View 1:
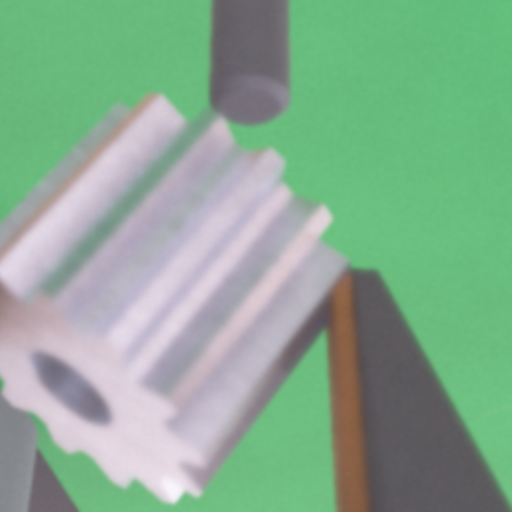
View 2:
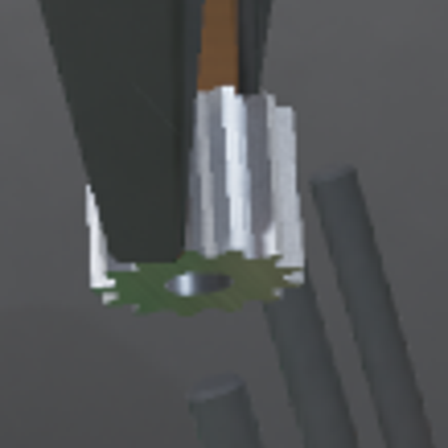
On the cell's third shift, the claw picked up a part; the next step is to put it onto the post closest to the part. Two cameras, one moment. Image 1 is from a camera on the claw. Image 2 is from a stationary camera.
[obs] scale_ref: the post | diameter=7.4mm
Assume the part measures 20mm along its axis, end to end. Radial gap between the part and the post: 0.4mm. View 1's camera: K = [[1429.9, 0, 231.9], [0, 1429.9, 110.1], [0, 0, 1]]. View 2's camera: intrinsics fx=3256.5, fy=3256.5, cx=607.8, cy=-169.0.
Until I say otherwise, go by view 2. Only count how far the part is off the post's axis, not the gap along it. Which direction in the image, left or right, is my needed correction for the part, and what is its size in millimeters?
Left, 1.7 mm

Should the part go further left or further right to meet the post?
left

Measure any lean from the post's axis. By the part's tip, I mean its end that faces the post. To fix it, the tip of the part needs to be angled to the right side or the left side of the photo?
It needs to be angled to the right side.

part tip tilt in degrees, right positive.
-13

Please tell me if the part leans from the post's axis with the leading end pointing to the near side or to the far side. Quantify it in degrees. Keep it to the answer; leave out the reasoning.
32° to the near side

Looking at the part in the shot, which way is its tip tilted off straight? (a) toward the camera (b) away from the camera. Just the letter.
a

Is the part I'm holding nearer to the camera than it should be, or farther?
It's farther than it should be.

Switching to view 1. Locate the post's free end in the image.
(249, 107)

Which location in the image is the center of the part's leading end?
(222, 211)

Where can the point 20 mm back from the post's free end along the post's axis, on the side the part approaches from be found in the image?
(247, 306)

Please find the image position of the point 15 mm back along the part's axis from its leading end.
(113, 338)

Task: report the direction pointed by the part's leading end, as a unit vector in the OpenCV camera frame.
[0.57, -0.63, 0.53]

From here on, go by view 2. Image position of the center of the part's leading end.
(199, 283)

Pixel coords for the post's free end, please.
(213, 381)

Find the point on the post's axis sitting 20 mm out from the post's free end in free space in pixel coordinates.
(166, 225)

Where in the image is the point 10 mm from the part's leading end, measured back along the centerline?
(195, 204)

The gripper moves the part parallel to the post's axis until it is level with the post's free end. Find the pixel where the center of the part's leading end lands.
(226, 373)

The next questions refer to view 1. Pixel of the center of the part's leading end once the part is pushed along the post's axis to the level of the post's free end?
(225, 99)

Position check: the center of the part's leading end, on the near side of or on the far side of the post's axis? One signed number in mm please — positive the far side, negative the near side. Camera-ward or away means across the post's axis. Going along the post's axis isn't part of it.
-1.1
